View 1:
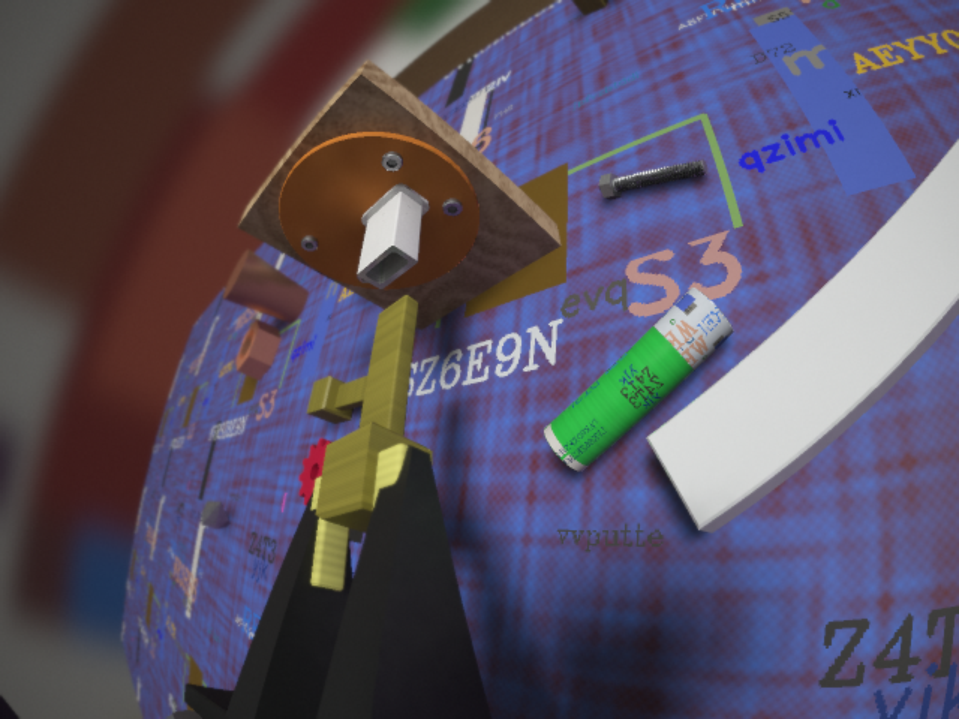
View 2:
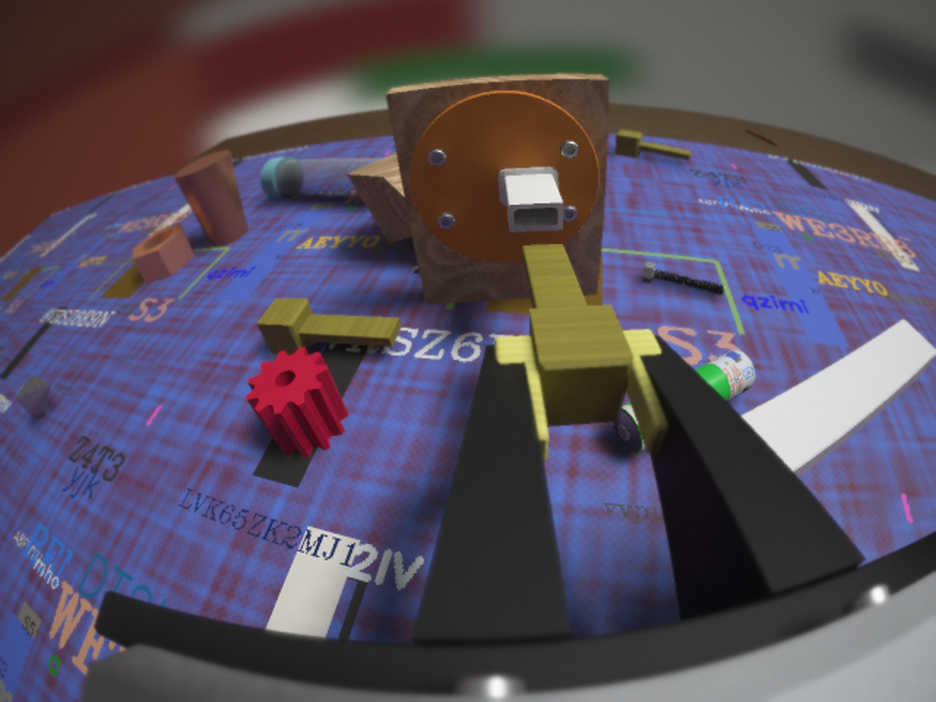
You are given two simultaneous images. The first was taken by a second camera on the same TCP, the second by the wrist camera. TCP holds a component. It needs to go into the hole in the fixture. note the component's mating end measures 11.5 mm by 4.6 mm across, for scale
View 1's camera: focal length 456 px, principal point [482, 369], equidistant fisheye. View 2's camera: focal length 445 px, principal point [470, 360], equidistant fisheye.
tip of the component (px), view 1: [398, 309]
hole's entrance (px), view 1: [386, 268]
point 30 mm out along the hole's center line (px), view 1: [375, 362]
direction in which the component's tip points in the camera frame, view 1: [0.00, -0.82, 0.58]
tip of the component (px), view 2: [542, 252]
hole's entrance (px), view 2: [536, 217]
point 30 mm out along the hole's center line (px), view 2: [549, 274]
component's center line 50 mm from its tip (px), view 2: [578, 375]
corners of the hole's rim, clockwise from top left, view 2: [513, 209], [558, 207], [558, 225], [514, 227]
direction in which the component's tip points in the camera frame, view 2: [0.00, -0.65, 0.76]
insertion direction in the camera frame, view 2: [0.02, -0.71, 0.71]
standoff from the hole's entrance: 12 mm
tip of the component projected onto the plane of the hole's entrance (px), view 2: [538, 232]
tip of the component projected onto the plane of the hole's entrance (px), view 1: [401, 276]

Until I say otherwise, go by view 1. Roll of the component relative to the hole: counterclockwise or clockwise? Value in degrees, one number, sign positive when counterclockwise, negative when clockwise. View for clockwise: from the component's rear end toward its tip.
-1

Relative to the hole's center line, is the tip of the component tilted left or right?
right

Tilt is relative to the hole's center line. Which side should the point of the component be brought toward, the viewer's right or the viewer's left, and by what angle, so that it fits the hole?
The viewer's left, 3°

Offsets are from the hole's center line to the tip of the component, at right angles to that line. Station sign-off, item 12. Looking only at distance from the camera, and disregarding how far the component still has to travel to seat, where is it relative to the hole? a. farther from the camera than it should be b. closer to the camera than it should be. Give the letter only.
a

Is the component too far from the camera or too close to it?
Too far from the camera, by 2 mm.

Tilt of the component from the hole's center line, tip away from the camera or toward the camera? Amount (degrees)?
away, 4°

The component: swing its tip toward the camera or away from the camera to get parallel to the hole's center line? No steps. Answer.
toward

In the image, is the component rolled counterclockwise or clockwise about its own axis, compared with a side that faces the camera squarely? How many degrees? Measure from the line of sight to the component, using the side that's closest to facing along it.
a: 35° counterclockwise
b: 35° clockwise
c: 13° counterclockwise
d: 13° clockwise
b
